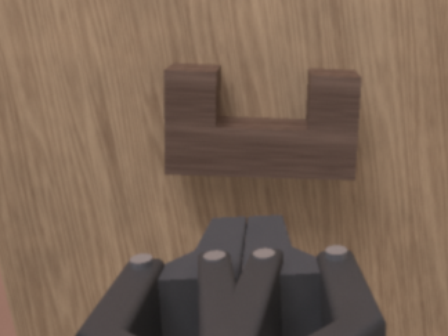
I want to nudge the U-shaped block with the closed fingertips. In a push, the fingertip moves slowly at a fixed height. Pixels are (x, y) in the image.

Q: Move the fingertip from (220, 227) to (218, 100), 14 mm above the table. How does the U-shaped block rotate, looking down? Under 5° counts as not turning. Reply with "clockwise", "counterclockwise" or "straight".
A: clockwise
